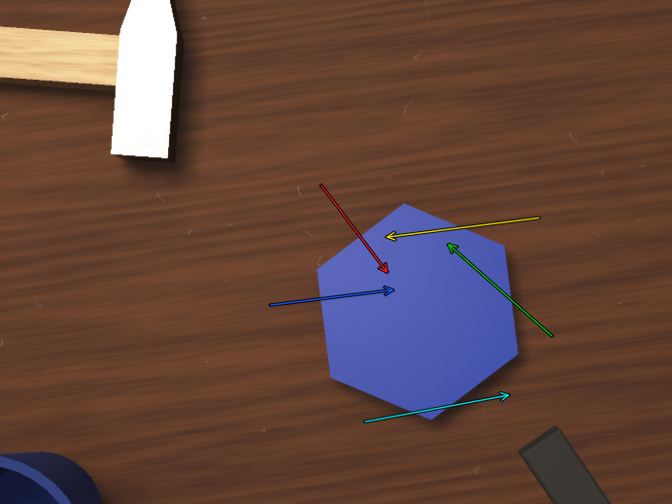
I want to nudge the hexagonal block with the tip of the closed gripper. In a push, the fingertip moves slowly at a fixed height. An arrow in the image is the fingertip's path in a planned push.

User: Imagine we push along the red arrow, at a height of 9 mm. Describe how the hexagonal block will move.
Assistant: It slides along with almost no turn.
